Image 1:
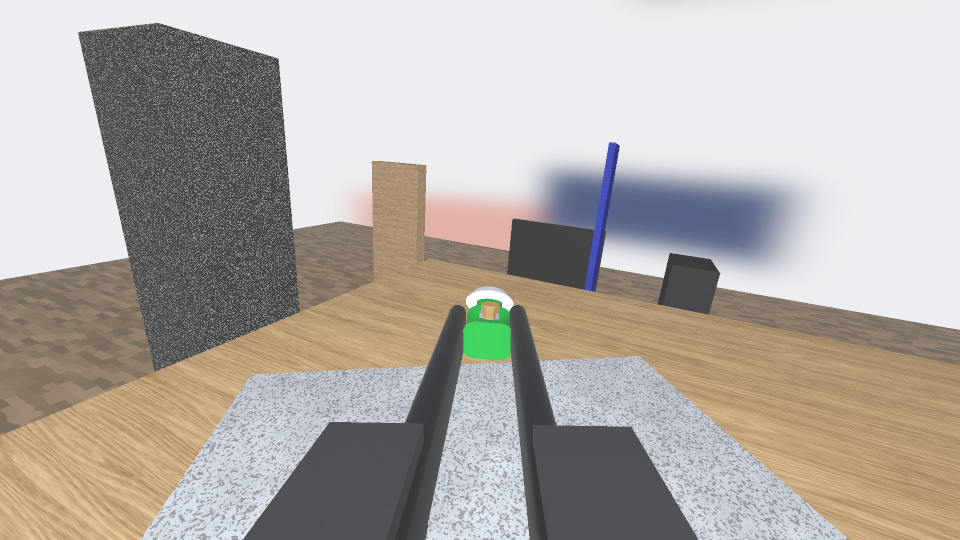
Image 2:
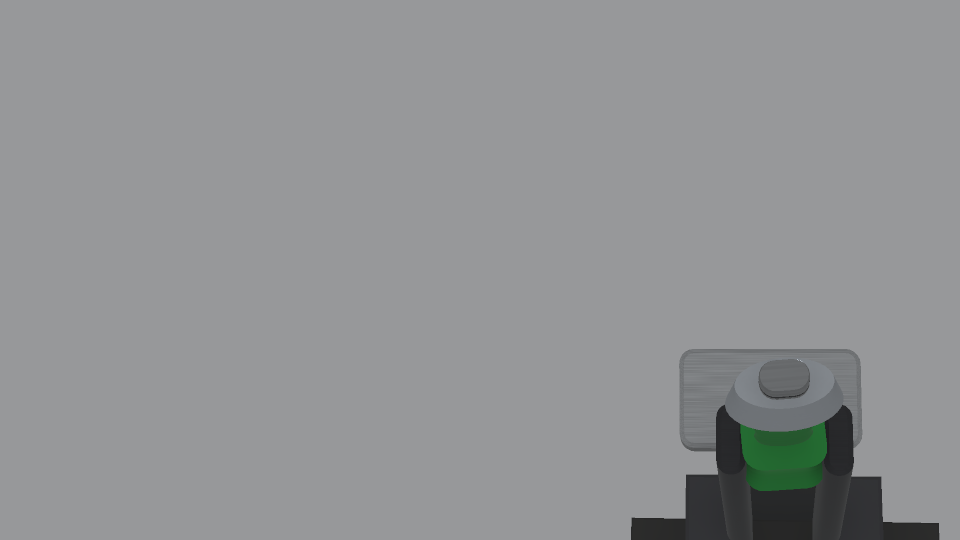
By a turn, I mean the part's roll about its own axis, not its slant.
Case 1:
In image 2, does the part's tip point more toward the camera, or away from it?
toward
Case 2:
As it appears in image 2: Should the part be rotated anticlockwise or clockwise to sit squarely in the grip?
clockwise
